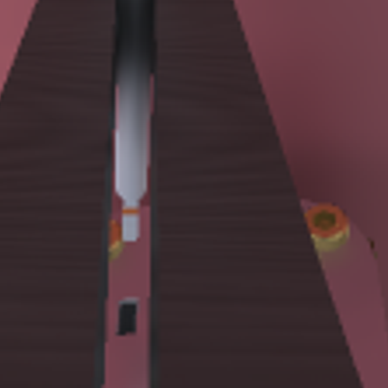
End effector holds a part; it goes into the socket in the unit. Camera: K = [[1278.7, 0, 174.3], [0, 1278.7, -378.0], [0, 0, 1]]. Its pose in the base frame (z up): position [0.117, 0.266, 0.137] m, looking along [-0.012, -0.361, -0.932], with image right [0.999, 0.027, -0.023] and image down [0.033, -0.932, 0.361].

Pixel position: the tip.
(130, 230)
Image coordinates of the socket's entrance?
(126, 316)
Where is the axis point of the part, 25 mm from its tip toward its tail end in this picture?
(135, 38)
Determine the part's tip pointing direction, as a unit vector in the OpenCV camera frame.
[-0.03, 0.95, 0.31]
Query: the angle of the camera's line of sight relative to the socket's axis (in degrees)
41°
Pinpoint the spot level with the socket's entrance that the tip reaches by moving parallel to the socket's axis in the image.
(141, 305)
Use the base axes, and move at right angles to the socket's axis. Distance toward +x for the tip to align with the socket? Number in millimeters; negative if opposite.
-1.6
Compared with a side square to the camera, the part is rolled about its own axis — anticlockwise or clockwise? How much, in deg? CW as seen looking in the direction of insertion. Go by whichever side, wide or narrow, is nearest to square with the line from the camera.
Can't tell exactly from this view: probably between 12° clockwise and 17° anticlockwise. I'd look again from closer, or from another side.
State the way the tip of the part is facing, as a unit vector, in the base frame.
[0.00, -1.00, 0.06]
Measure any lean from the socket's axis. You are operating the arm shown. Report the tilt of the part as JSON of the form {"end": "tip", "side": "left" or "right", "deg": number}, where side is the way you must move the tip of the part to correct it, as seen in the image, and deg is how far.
{"end": "tip", "side": "right", "deg": 8}
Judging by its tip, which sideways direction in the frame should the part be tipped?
Right
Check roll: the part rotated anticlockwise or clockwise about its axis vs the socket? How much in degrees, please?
Can't tell exactly from this view: somewhere between 15° clockwise and 14° anticlockwise. A closer look or another angle would help.
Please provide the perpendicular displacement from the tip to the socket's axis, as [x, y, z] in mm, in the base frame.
[-1.6, -0.2, 1.4]
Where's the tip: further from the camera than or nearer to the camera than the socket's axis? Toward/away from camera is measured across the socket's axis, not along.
Further
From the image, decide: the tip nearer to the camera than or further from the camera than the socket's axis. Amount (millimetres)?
Further, 1.1 mm
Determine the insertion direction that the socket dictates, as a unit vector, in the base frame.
[0.13, -0.99, 0.00]
